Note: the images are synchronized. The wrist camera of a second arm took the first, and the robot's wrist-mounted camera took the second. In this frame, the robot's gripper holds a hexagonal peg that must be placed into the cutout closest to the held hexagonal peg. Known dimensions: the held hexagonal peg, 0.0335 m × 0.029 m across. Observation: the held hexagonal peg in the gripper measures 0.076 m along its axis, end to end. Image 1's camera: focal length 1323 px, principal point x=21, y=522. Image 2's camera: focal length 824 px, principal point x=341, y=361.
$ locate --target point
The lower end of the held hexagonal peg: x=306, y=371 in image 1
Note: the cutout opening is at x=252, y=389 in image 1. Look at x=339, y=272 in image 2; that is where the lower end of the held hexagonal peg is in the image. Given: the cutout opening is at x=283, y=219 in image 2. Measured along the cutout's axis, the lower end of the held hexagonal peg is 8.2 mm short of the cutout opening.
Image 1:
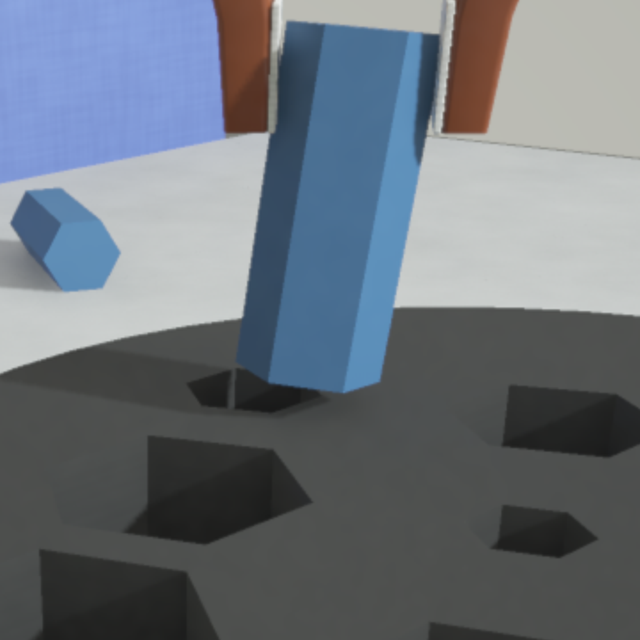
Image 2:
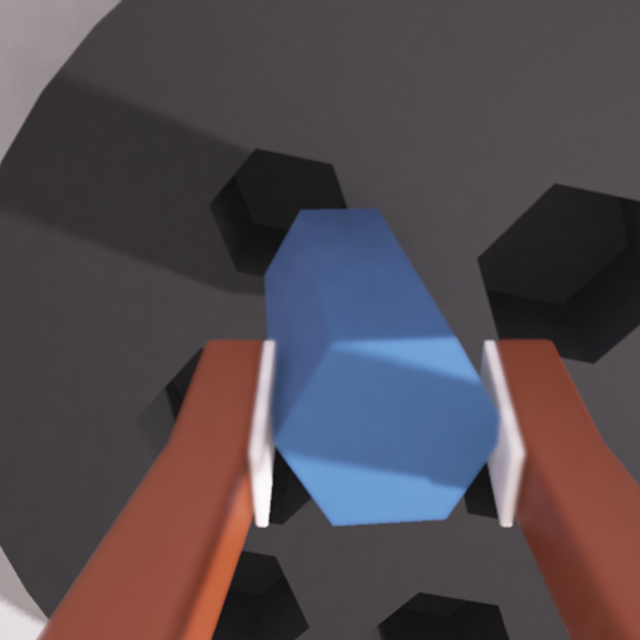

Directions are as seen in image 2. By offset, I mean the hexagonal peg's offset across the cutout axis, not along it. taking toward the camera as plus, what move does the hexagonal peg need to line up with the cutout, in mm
+7.6 mm
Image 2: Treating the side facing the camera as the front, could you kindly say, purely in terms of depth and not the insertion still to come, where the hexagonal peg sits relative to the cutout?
Behind it
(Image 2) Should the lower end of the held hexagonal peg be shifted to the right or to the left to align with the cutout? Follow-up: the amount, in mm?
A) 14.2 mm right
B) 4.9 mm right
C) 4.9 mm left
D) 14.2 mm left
D
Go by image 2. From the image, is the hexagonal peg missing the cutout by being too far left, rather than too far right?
No
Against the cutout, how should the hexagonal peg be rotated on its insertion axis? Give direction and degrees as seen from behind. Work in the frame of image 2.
Clockwise 11°
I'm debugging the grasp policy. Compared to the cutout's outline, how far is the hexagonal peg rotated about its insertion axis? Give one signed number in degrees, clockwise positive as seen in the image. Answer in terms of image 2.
-11°
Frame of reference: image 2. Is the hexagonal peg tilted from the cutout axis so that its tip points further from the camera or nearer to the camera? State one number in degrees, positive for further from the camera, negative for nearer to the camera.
5
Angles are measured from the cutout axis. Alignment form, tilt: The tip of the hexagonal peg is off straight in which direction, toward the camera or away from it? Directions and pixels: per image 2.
The tip is off straight by 5° away from the camera.
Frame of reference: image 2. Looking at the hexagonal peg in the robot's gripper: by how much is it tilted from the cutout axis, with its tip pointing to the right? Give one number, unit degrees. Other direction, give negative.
-6
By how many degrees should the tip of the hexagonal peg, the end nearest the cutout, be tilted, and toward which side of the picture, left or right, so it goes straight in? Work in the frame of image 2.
6° to the right
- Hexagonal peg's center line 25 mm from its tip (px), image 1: x=324, y=265
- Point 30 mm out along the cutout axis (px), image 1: x=256, y=269
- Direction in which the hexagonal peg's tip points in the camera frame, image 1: [-0.08, 0.92, 0.38]
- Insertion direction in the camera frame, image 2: [0.02, -0.47, 0.88]
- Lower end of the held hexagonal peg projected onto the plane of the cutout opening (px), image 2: x=339, y=259
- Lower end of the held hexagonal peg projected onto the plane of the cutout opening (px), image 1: x=305, y=404
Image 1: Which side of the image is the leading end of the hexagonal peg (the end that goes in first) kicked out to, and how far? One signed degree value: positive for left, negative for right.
7°
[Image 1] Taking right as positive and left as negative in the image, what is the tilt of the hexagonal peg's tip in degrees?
-7°
